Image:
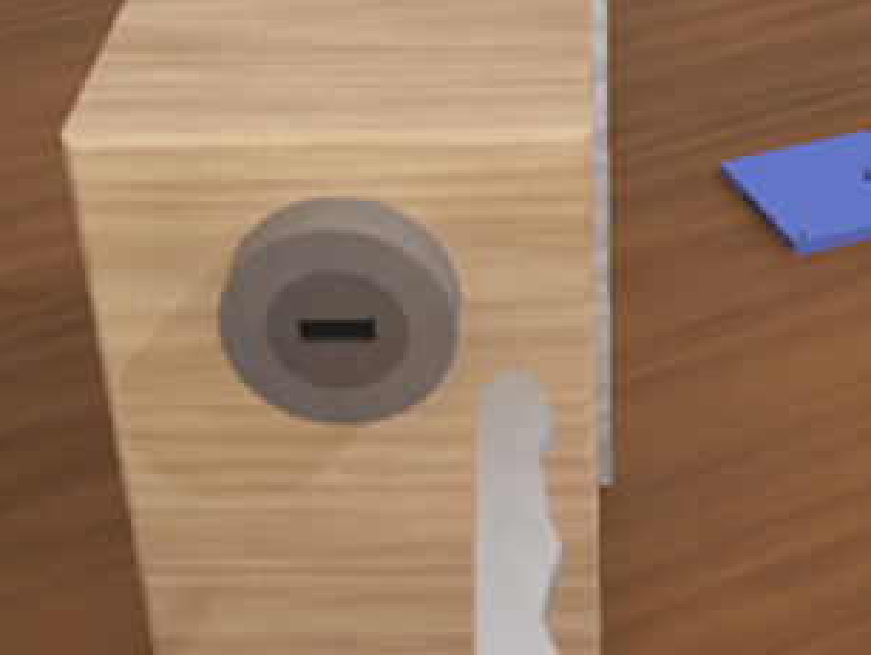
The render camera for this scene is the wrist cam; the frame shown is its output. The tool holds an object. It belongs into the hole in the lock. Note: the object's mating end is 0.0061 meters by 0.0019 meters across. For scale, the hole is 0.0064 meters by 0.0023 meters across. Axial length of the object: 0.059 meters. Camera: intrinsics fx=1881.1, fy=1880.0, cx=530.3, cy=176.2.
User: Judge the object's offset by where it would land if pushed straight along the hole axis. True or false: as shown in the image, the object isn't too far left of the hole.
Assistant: True
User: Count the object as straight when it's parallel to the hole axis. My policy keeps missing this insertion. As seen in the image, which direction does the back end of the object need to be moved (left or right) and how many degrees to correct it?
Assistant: Left, 2.5 degrees
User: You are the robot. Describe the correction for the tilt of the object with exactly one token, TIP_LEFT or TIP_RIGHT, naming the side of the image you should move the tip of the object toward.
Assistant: TIP_RIGHT
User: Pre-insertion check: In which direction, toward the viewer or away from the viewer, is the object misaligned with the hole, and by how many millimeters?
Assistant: Toward the viewer, 3.7 mm
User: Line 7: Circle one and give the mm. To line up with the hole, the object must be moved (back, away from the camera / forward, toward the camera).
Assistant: Back, away from the camera, 3.7 mm
